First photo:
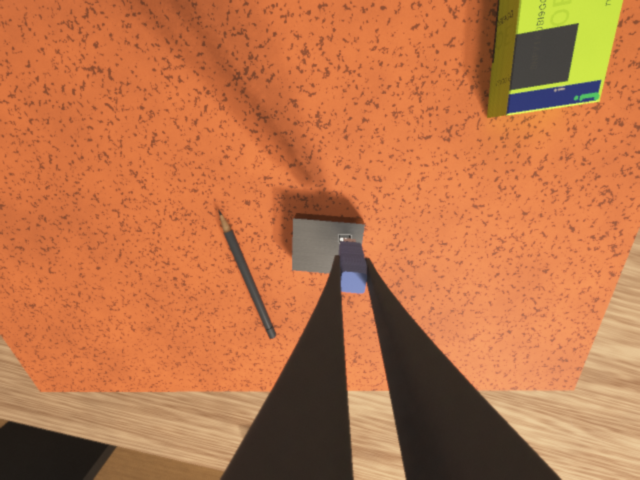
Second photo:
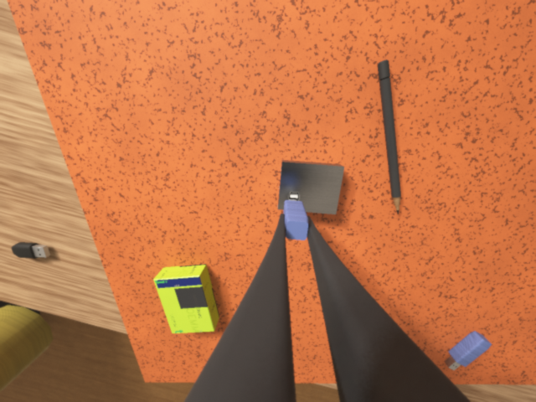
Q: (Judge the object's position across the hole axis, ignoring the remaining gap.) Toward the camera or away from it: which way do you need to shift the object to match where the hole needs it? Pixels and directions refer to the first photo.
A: Away
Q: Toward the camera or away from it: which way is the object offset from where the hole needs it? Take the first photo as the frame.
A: Toward
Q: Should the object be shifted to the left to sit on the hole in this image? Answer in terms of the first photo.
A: Yes
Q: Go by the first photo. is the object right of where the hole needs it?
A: yes
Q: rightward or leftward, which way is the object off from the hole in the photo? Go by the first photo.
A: rightward
